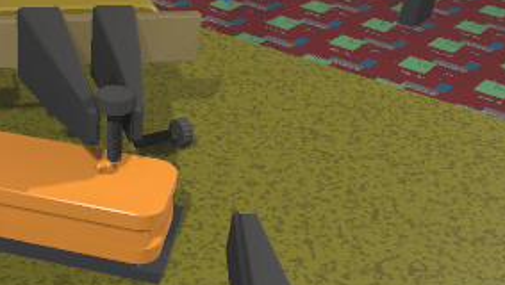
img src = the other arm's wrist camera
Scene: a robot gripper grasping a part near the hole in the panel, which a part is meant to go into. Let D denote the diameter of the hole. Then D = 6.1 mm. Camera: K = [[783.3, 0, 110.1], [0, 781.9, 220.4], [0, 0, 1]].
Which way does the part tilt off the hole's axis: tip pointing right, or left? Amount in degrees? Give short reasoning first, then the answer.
Tip at [114, 158]
20 mm back along its center line: [114, 104]
If it were straight, that would be at [117, 103]
The difference has a component of 2.9 px left
At about 3.19 px/mm, that's 2.9 / 3.19 = 0.9 mm
Its top leans asin(0.9 / 20) = 3° that way, so its tip points right
Answer: 3° right
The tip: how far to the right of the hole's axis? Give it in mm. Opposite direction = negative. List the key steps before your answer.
Tip at [114, 158], hole at [106, 168]
Gap along the axis ≈ 4.0 mm
Pushed straight in, it lands at [113, 169]
Its miss has a component of 7.0 px right
Scale that way ≈ 3.02 px/mm
Offset = 7.0 / 3.02 = 2.3 mm
Answer: 2.3
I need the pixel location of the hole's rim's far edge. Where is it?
[106, 163]
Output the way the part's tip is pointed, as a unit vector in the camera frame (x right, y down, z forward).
[-0.01, 0.81, 0.59]
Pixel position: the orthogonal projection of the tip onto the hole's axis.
[107, 157]
